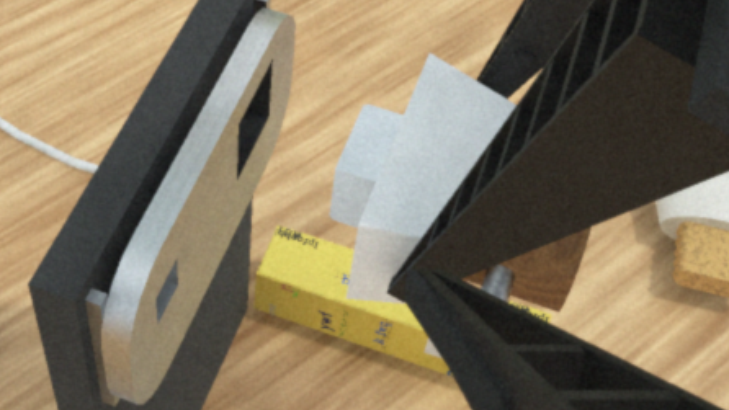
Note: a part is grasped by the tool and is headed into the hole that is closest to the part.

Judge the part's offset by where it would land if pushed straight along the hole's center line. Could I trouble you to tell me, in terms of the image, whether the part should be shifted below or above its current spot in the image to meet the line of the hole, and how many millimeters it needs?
Above, 2.5 mm
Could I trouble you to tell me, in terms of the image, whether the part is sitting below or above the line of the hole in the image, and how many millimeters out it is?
Below, 2.5 mm
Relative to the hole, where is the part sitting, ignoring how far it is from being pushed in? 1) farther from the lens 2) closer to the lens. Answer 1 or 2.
2
